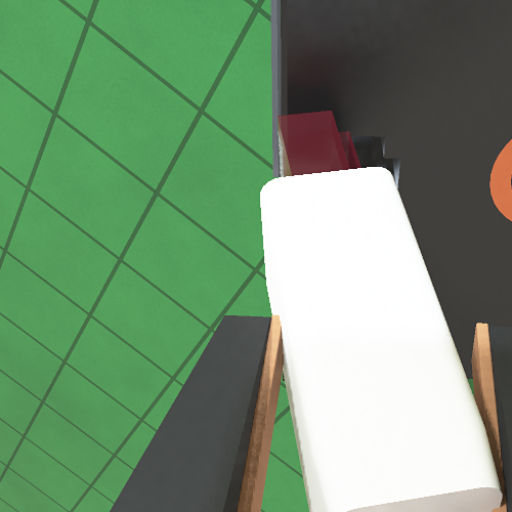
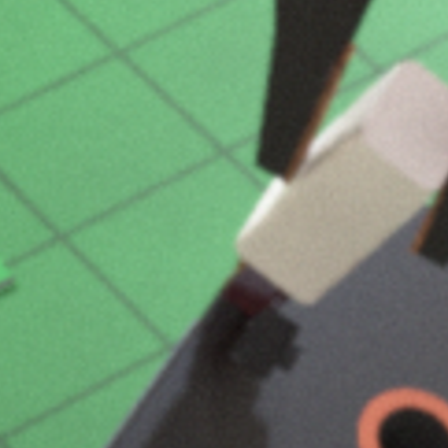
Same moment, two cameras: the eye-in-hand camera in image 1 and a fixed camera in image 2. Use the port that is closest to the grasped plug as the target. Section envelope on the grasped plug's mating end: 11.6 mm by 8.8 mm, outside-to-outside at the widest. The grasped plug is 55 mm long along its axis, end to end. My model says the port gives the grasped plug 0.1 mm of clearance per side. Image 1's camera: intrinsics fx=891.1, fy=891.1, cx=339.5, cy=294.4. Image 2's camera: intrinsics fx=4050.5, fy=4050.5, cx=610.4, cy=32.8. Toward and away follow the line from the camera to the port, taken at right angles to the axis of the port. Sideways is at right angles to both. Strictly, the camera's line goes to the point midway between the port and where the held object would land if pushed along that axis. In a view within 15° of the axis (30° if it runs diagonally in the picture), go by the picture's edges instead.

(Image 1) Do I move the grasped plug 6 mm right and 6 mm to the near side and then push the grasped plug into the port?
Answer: Not yet. That move goes the wrong way. Tilt the grasped plug's rear end 8 degrees left and 4 degrees to the near side, pivoting on its tip. Roll it 2 degrees clockwise, as seen from its rear end. Shift the grasped plug 6 mm right and 6 mm to the far side. Then guide it straight in.
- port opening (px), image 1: (356, 174)
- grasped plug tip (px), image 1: (305, 150)
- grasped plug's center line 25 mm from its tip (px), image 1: (343, 293)
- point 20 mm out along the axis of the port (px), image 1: (368, 274)
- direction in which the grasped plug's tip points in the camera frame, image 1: [-0.19, -0.71, 0.68]
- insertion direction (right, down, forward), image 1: [-0.05, -0.68, 0.73]
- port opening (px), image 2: (265, 341)
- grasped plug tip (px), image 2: (251, 278)
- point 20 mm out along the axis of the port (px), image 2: (312, 272)
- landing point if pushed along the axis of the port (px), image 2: (244, 289)
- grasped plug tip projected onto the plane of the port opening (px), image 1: (304, 136)
